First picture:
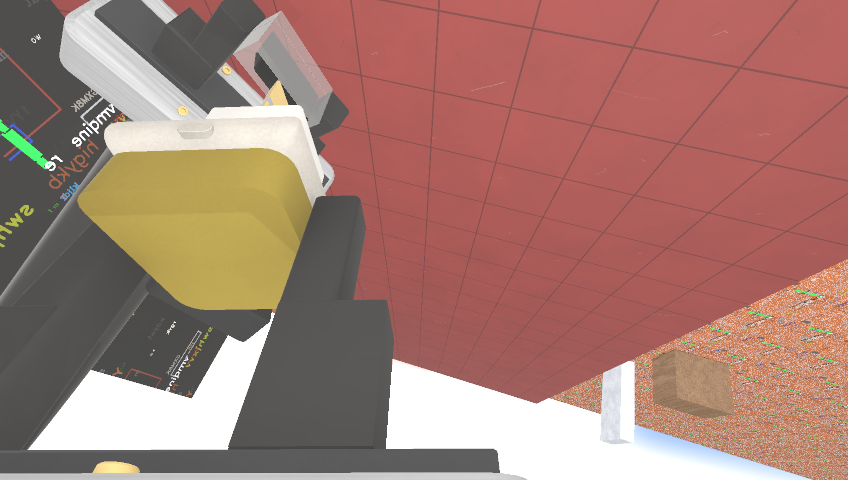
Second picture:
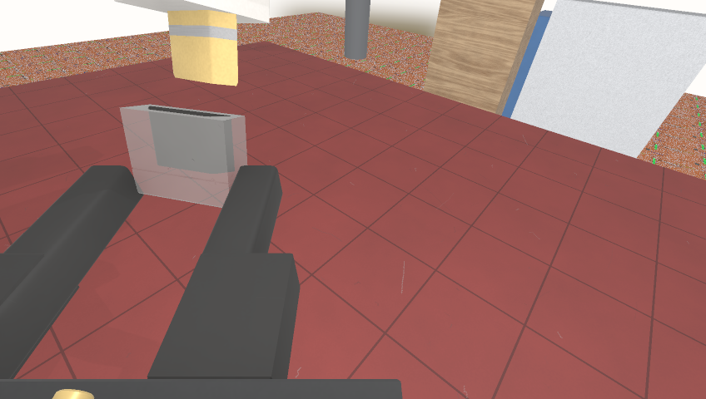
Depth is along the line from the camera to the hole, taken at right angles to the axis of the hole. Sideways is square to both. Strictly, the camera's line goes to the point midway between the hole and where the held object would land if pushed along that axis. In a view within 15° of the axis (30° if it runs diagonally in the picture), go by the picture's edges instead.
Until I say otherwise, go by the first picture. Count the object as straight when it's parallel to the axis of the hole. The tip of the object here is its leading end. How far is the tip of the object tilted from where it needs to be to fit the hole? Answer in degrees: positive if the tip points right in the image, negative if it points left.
-2°

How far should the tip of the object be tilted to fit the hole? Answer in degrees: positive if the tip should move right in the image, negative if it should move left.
+2°

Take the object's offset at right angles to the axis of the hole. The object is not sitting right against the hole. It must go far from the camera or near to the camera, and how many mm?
Near to the camera, by 1 mm.

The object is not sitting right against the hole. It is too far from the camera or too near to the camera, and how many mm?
Too far from the camera, by 1 mm.

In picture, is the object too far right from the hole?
Yes

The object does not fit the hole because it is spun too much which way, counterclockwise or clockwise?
clockwise

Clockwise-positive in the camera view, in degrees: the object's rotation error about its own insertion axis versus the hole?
22°
